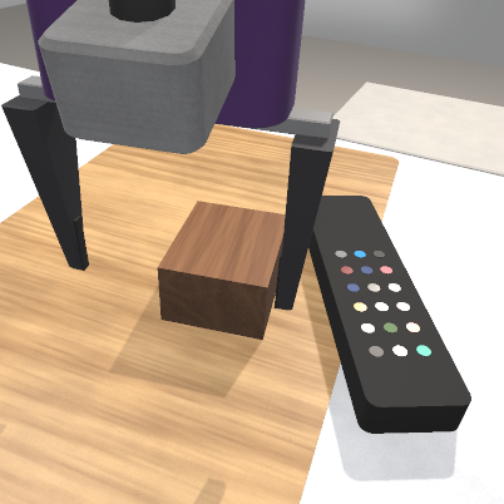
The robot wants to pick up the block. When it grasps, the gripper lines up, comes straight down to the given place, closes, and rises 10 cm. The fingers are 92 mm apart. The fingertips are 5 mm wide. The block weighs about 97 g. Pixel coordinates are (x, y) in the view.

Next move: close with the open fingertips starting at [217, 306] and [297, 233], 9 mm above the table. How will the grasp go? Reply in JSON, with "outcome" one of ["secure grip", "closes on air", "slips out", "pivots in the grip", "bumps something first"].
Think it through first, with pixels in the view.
Way in: a finger hits the block at [220, 269].
Answer: {"outcome": "bumps something first"}
